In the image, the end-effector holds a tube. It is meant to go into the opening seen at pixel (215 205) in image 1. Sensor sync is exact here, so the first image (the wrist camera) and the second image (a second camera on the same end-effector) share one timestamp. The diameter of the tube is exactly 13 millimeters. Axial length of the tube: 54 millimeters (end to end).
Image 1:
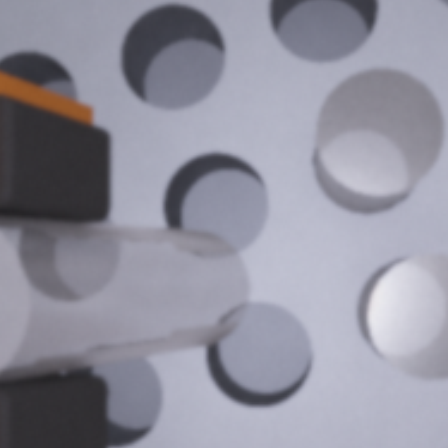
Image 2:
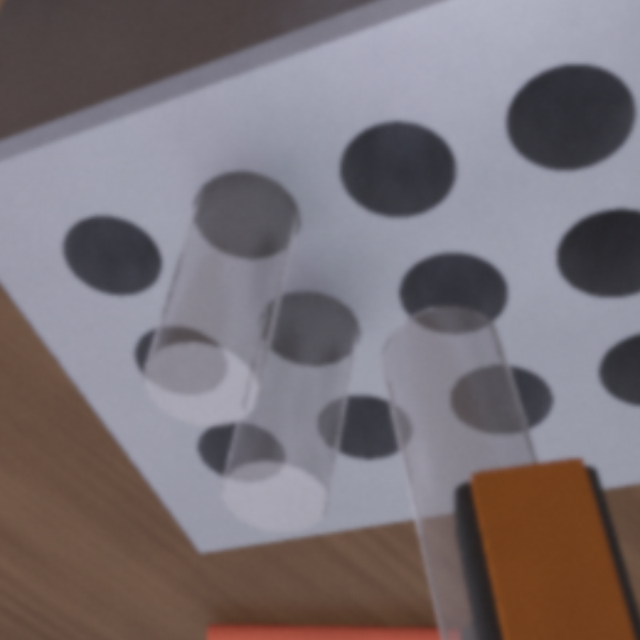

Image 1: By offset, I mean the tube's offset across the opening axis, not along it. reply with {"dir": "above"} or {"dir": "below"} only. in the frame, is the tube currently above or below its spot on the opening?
{"dir": "below"}
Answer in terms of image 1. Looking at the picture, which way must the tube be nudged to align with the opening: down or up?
Up
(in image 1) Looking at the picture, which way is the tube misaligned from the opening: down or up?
Down
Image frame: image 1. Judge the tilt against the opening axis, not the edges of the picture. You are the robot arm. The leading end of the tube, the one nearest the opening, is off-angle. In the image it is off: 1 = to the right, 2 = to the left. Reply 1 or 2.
1
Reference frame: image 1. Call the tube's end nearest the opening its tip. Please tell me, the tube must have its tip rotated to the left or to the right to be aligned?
To the left.
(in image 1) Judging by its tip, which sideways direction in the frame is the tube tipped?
Right
